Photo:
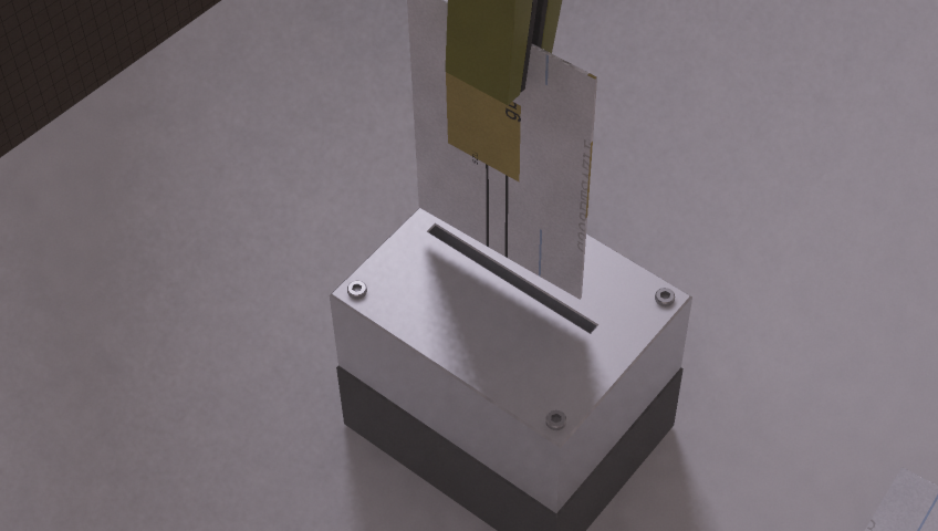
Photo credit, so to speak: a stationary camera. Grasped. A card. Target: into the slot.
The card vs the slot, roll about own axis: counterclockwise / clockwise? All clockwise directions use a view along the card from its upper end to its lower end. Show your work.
Across its lower end, its midline runs from (423, 209) to (576, 296)
Matched to the slot, that would run from (426, 207) to (574, 298)
So it's rolled about 2° counterclockwise
Final answer: Counterclockwise
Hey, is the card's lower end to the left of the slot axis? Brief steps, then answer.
Lower end at (498, 252), slot at (510, 277)
Gap along the axis ≈ 8.1 mm
Pushed straight in, it lands at (498, 269)
Its miss has a component of 12.2 px left
Scale that way ≈ 3.62 px/mm
Offset = 12.2 / 3.62 = 3.4 mm
Final answer: Yes
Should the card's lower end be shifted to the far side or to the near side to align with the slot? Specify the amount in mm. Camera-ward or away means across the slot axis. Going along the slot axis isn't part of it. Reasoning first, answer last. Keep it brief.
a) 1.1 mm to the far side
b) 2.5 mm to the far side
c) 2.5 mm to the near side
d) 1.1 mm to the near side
Lower end at (498, 252), slot at (510, 277)
Gap along the axis ≈ 8.1 mm
Pushed straight in, it lands at (498, 269)
Its miss has a component of 7.4 px to the far side
Scale that way ≈ 2.91 px/mm
Offset = 7.4 / 2.91 = 2.5 mm
Final answer: c
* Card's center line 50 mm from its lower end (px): (499, 130)
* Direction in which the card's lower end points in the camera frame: [0.01, 0.59, 0.80]
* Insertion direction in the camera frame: [0.01, 0.59, 0.80]
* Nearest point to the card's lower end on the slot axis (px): (511, 259)
